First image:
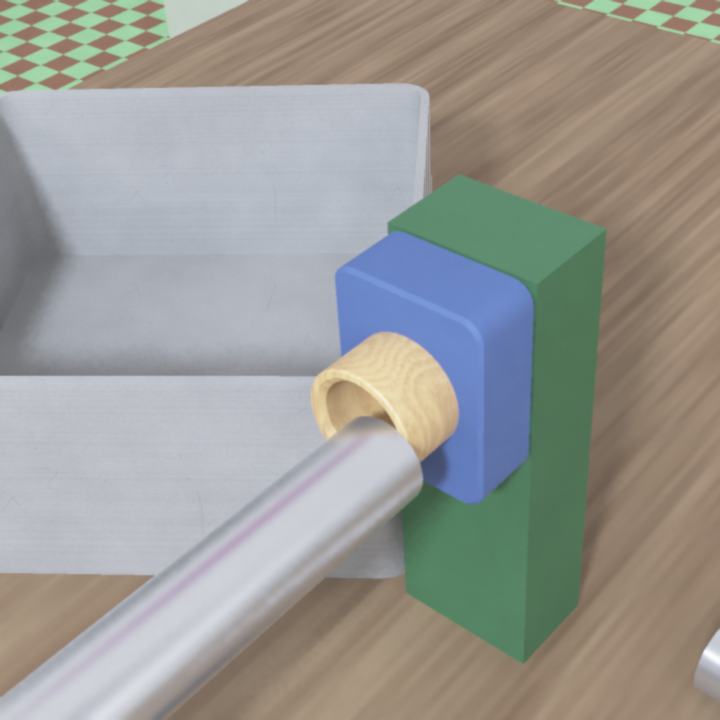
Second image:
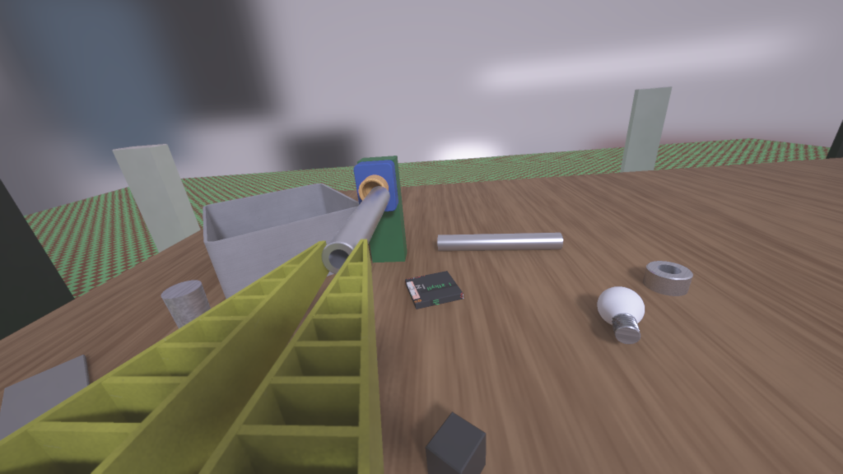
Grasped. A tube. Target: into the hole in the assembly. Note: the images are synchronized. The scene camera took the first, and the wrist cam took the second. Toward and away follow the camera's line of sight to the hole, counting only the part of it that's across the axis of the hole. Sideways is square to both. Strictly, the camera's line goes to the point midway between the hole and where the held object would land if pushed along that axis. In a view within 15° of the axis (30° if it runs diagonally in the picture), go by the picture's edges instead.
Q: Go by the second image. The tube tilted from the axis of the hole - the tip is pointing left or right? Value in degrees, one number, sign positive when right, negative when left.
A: -2
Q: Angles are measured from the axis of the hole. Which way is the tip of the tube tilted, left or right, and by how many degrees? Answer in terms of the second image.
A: Left, 2 degrees
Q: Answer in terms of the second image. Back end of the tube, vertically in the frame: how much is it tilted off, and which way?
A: 2°, up
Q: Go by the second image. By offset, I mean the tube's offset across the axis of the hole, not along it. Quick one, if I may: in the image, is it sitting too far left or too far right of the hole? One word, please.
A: right
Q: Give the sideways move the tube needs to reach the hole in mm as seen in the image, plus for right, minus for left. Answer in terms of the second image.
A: -6.5 mm
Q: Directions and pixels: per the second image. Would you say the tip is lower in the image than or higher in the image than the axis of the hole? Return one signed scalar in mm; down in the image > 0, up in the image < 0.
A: 3.4
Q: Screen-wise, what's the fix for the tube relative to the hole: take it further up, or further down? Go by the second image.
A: Take it further up on the screen.
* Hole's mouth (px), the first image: (358, 427)
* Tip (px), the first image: (382, 458)
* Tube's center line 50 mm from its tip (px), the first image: (186, 623)
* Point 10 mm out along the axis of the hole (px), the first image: (321, 456)
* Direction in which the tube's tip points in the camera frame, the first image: [0.63, -0.48, 0.61]
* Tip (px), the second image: (379, 196)
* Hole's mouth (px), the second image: (372, 192)
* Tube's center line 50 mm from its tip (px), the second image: (369, 212)
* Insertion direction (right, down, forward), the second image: [0.06, -0.41, 0.91]
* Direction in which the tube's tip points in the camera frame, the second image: [0.03, -0.37, 0.93]
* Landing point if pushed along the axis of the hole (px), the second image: (379, 196)
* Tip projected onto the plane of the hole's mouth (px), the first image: (385, 457)
